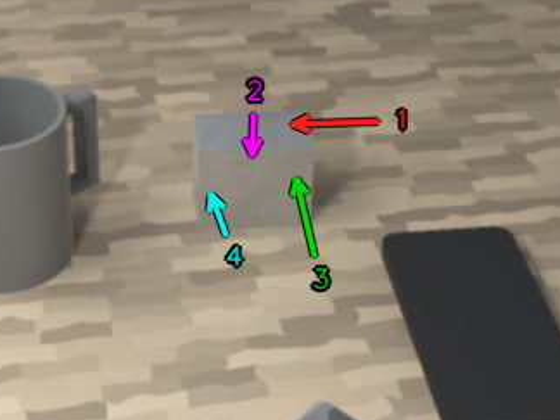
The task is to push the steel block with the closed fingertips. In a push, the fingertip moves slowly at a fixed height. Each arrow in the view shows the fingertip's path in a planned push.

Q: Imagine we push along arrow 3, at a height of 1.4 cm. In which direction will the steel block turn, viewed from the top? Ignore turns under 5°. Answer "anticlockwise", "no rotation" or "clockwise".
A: anticlockwise
